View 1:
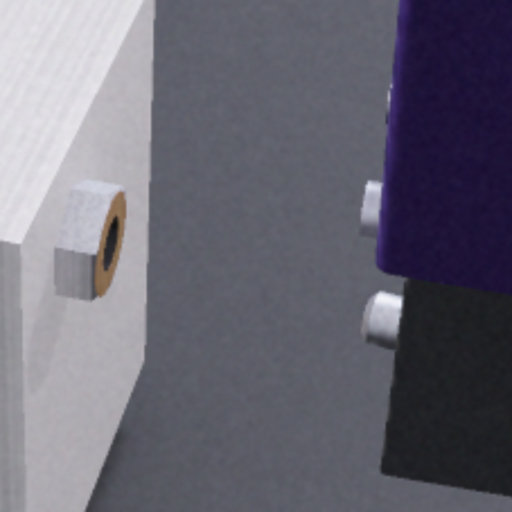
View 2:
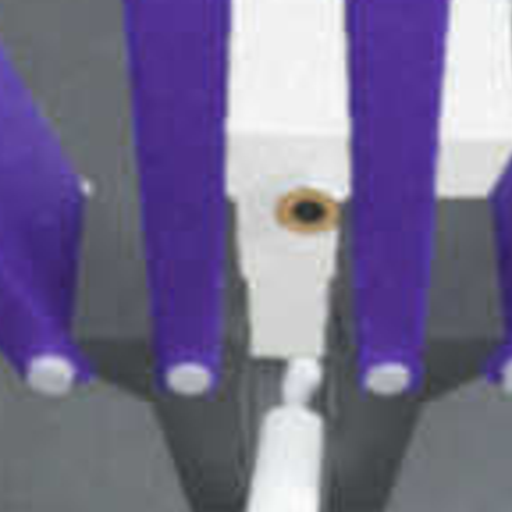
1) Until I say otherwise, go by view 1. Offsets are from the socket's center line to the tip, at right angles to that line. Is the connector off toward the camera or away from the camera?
away from the camera
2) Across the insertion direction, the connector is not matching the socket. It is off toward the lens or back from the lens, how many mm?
Back from the lens, 2.4 mm.
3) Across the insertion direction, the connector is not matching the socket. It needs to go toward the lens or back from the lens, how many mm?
Toward the lens, 2.4 mm.
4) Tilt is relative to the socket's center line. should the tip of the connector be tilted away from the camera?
no
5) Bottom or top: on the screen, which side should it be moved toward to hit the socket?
top
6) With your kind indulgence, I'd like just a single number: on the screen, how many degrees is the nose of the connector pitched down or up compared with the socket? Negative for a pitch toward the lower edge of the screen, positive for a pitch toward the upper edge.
+4°
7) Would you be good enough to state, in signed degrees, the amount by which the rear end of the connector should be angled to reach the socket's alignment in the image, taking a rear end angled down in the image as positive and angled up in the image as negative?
-4°
